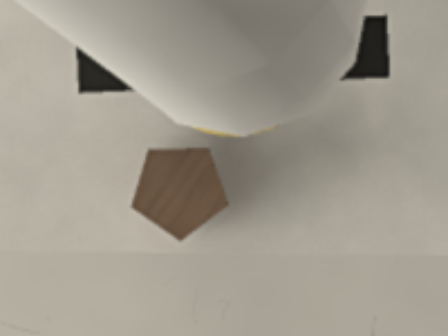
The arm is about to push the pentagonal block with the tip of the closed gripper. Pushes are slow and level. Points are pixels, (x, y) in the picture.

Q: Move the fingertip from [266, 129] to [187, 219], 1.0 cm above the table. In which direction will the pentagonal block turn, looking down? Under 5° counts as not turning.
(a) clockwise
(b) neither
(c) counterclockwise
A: a
